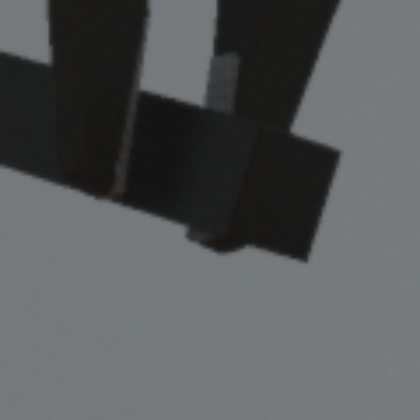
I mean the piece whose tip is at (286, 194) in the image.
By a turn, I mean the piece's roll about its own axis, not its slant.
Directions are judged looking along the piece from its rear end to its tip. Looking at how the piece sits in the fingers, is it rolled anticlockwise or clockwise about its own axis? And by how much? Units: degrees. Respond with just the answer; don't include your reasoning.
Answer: 5.9° clockwise
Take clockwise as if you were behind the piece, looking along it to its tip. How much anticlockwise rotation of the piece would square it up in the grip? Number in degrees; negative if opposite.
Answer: 5.9
